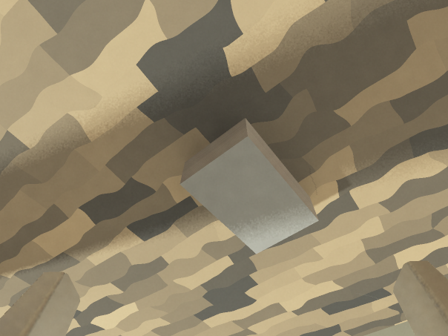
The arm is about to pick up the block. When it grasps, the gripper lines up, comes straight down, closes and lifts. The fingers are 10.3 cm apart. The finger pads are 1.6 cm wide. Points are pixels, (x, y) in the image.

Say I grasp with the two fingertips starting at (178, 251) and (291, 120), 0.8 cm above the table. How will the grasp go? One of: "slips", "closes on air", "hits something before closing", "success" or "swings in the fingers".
success
